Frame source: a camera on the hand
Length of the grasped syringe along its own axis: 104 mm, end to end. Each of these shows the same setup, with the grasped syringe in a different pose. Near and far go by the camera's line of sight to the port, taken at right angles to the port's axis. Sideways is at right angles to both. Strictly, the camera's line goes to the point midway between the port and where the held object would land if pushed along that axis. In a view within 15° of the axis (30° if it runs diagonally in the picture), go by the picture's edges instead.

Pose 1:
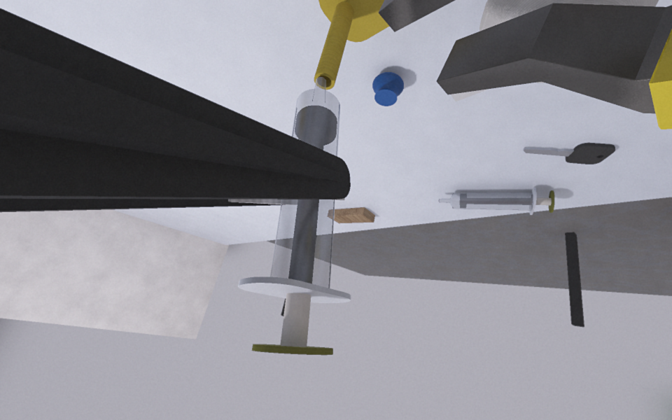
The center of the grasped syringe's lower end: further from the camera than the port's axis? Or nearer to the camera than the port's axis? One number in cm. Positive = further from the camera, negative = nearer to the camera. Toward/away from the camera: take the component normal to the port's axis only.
-0.13
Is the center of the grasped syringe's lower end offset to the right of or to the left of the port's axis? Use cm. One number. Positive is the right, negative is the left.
-0.14
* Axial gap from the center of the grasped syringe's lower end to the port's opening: 0.17 cm

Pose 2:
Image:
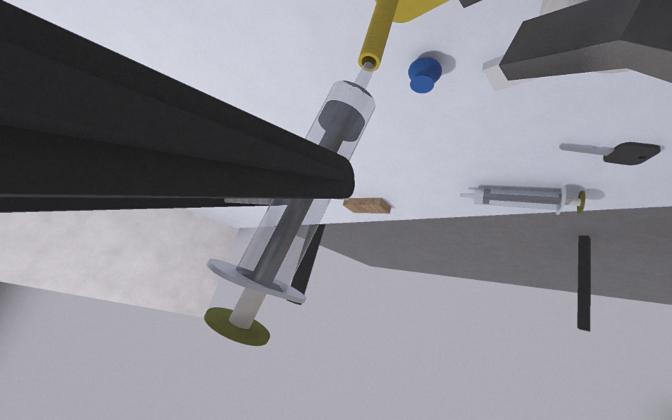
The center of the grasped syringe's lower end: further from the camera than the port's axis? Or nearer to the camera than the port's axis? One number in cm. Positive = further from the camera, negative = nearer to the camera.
-0.76
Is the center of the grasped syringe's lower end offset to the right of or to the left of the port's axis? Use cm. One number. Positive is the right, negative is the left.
0.07
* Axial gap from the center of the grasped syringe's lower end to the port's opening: 0.95 cm

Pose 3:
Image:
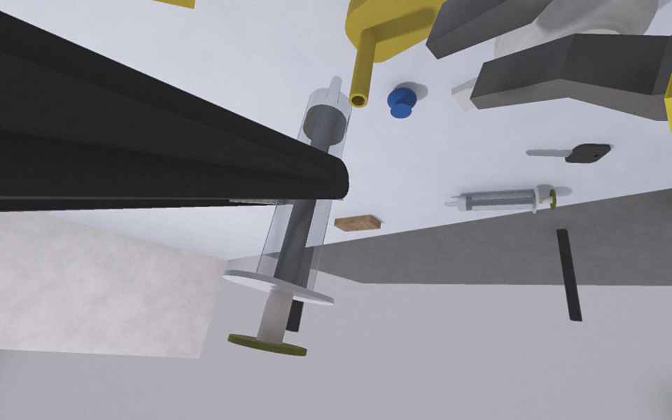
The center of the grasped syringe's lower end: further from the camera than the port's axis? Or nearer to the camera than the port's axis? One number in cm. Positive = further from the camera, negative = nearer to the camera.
-1.44
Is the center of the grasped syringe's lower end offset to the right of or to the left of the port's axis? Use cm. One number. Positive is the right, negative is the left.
-1.12
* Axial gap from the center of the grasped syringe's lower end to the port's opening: 0.47 cm

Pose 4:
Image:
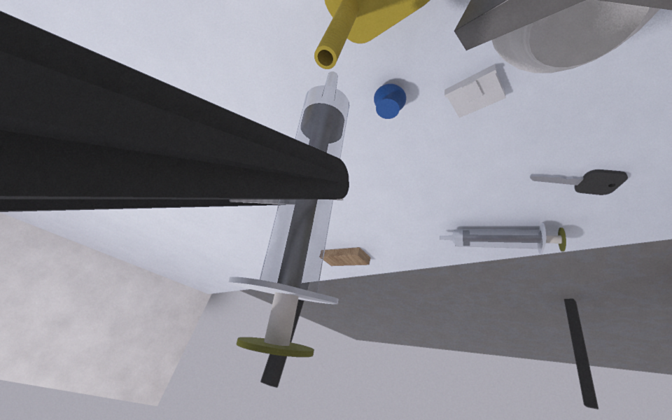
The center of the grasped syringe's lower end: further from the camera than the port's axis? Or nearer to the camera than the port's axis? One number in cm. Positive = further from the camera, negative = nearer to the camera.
0.46
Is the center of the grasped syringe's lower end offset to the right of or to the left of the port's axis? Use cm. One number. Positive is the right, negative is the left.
0.57
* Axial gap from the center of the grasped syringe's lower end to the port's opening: 0.08 cm

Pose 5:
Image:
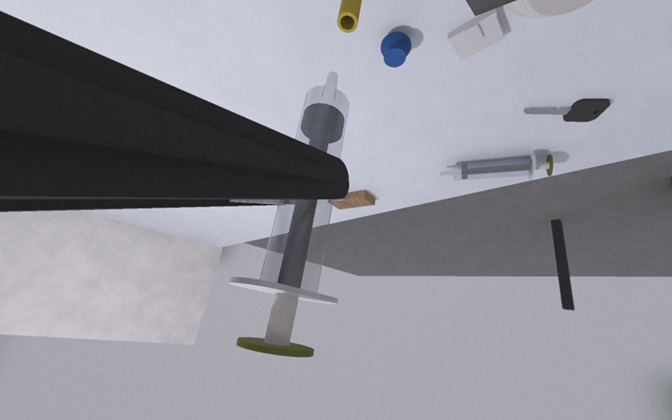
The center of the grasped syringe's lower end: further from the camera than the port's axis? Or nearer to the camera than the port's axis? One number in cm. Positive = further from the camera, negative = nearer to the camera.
0.22
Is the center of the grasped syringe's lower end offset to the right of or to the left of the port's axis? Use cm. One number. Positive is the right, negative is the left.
-0.16
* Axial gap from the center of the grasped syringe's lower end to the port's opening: 2.99 cm

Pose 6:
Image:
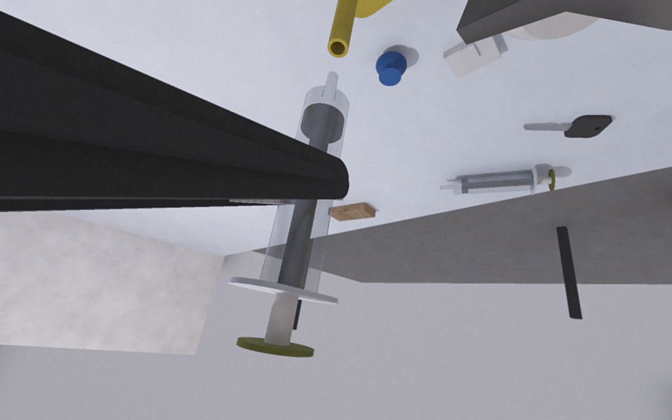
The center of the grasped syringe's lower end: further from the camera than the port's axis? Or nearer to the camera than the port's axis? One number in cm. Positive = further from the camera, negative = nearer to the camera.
-0.04
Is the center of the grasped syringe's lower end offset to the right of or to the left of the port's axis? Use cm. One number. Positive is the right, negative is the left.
0.04
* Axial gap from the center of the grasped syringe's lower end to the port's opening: 1.67 cm

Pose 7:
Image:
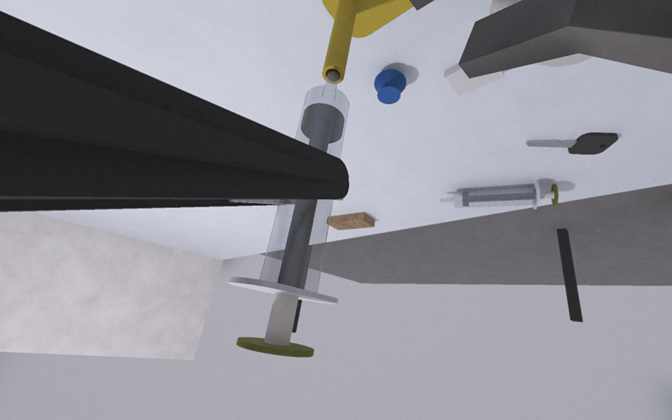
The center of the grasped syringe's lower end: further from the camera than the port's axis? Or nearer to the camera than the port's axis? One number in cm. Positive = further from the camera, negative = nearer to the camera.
0.00
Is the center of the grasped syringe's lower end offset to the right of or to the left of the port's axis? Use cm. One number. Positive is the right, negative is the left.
0.00
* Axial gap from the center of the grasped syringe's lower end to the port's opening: 0.03 cm

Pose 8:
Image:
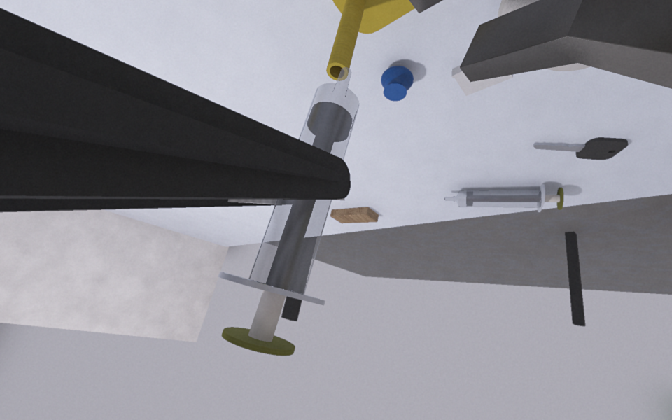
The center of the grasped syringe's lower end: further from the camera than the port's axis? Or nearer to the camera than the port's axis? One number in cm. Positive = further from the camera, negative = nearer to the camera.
-0.42
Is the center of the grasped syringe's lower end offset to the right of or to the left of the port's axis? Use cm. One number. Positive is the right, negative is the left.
0.37
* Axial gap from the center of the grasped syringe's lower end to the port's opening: 0.25 cm
